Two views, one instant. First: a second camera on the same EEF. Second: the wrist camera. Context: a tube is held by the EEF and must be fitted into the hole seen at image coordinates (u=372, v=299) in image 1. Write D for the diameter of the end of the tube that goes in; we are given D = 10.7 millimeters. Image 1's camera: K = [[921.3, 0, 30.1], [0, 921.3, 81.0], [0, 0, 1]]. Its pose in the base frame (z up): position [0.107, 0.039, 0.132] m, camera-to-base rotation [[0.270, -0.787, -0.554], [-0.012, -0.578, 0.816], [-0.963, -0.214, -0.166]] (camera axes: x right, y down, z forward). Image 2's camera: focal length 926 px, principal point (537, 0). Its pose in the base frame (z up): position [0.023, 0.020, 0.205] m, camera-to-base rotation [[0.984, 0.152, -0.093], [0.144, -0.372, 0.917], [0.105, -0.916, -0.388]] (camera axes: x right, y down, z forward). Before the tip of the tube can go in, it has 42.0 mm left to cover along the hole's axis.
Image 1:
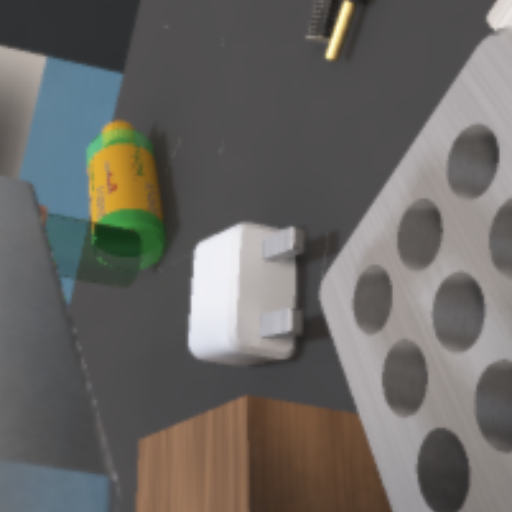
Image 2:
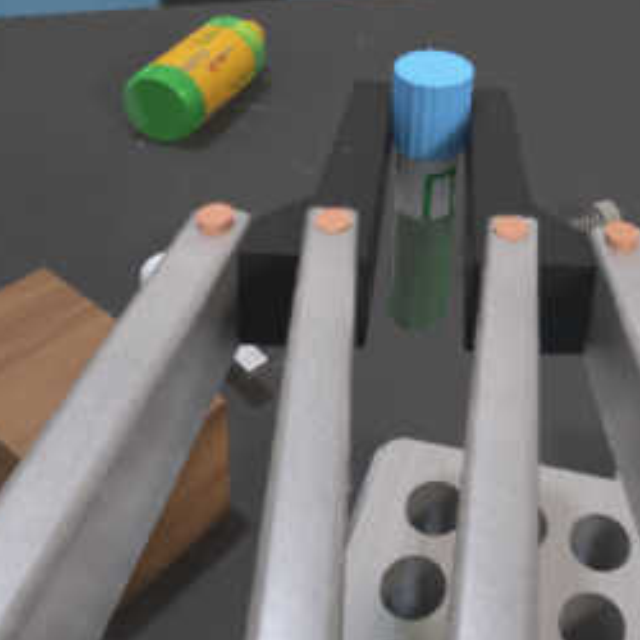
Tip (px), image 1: (132, 259)
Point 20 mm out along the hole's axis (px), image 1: (269, 279)
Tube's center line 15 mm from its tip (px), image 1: (53, 244)
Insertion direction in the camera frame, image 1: [0.96, 0.21, 0.17]
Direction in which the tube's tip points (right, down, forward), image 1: [0.96, 0.21, 0.17]
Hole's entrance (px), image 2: (435, 507)
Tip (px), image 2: (416, 313)
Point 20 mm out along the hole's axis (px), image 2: (441, 434)
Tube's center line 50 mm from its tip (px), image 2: (433, 82)
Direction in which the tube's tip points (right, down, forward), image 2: [-0.11, 0.92, 0.39]
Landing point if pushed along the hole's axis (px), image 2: (406, 471)
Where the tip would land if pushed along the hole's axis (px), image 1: (340, 299)

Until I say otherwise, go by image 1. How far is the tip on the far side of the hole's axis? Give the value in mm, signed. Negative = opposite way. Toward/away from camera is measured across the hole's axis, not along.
10

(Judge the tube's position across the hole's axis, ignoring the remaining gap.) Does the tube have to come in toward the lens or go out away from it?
in
